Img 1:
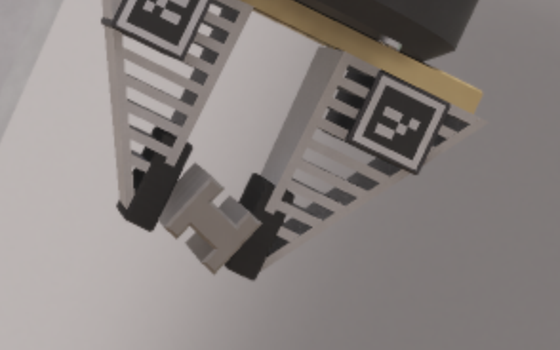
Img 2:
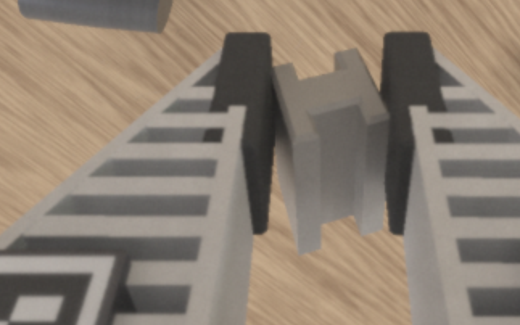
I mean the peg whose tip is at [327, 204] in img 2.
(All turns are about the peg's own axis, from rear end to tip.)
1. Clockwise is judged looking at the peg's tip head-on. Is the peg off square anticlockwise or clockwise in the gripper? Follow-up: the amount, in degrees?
Clockwise, 18 degrees
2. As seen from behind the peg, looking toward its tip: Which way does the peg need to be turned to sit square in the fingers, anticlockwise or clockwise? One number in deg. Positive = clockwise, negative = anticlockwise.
+18
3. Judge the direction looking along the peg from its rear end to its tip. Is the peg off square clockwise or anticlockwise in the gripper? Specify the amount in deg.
Anticlockwise, 18 degrees
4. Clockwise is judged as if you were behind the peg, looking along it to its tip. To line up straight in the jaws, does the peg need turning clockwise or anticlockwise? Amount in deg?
Clockwise, 18 degrees
